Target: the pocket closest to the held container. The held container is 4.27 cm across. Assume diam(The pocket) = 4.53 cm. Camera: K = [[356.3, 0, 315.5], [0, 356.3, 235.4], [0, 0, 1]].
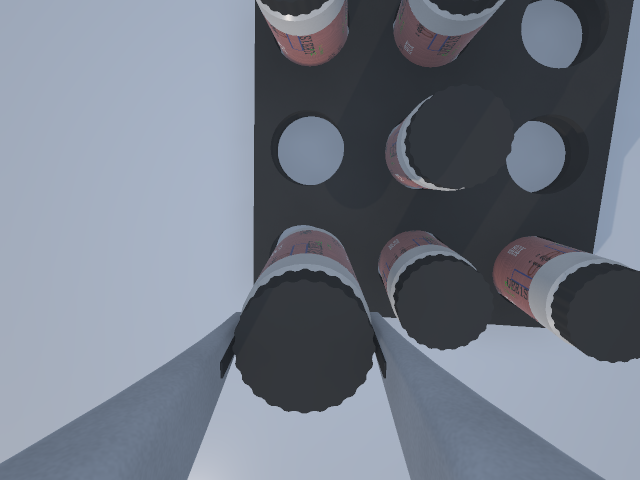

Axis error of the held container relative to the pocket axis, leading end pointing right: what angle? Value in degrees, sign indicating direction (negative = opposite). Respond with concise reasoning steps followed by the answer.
Leading end at (310,263)
50 mm back along its center line: (308,291)
If it were straight, that would be at (297,291)
The difference has a component of 10.7 px right
At about 2.32 px/mm, that's 10.7 / 2.32 = 4.6 mm
Its back end leans asin(4.6 / 50) = 5° that way, so its leading end points left
=> -5

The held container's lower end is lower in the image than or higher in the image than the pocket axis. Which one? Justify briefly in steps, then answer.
Leading end at (310,263), pocket at (303,260)
Gap along the axis ≈ 26.7 mm
Pushed straight in, it lands at (314,254)
Its miss has a component of 6.0 px up in the image
Scale that way ≈ 1.53 px/mm
Offset = 6.0 / 1.53 = 3.9 mm
=> Higher

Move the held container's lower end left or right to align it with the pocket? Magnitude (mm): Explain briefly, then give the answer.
Leading end at (310,263), pocket at (303,260)
Gap along the axis ≈ 26.7 mm
Pushed straight in, it lands at (314,254)
Its miss has a component of 10.8 px right
Scale that way ≈ 1.55 px/mm
Offset = 10.8 / 1.55 = 7.0 mm
=> Left, 7.0 mm

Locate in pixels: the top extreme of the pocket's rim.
(303,225)

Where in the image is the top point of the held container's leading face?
(309,230)

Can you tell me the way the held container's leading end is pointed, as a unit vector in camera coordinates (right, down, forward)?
[0.00, -0.16, 0.99]
